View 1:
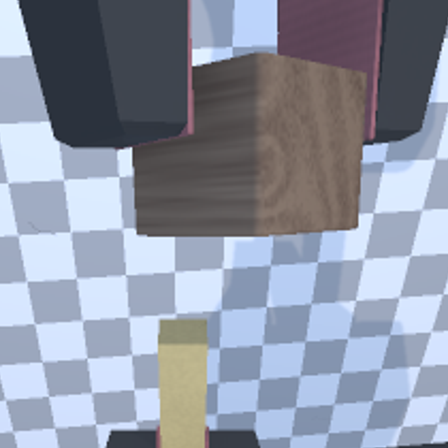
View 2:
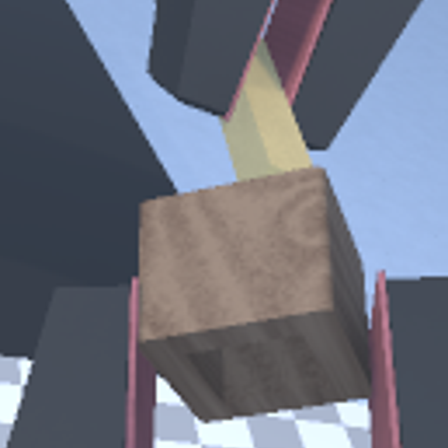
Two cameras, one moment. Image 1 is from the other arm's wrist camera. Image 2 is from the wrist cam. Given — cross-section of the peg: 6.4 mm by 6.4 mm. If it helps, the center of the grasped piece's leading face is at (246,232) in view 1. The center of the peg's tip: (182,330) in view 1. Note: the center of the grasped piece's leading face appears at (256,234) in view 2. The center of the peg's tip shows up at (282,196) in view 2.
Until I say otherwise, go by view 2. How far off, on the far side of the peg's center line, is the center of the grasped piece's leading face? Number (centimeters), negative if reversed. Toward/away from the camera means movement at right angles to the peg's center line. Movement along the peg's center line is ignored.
-0.66
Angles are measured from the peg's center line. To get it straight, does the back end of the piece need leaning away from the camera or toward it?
Toward the camera
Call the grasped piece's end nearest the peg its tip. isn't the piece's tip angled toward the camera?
yes
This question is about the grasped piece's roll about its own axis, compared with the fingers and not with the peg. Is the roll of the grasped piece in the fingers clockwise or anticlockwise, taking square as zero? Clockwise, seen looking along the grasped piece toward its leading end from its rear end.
anticlockwise
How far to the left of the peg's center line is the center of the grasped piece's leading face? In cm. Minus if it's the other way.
0.39
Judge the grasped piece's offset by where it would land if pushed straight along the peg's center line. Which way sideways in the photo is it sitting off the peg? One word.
left
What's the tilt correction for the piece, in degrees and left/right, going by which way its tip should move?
13° left
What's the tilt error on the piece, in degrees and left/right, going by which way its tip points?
13° right
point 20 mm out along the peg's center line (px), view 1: (182,172)
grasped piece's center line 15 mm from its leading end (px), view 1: (247,82)
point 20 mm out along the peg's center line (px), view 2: (320,306)
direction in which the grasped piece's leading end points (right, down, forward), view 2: [-0.03, -0.88, 0.47]
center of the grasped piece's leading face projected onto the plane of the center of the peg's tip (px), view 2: (234,159)
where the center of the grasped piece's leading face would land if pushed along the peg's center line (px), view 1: (239,340)
